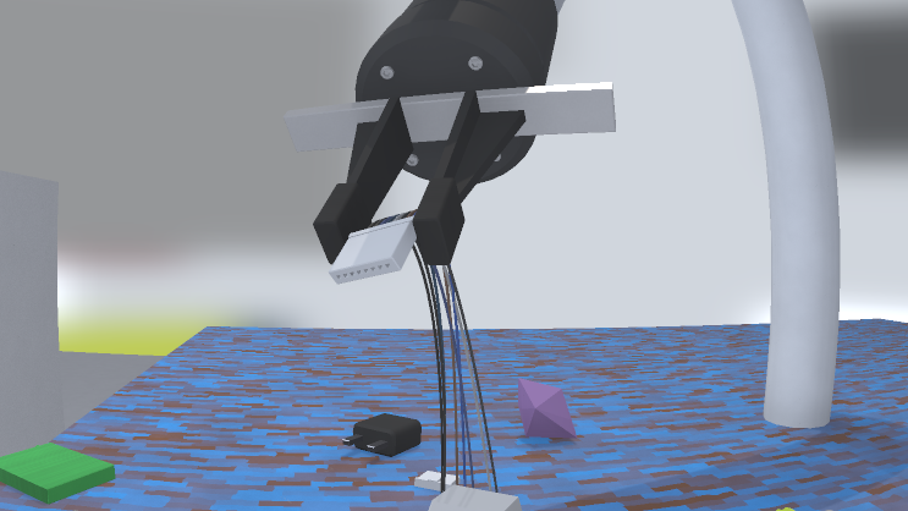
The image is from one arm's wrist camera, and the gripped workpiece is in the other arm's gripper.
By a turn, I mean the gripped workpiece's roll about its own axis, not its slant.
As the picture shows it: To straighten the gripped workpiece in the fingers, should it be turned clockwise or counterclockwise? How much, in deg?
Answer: clockwise, 16.7°
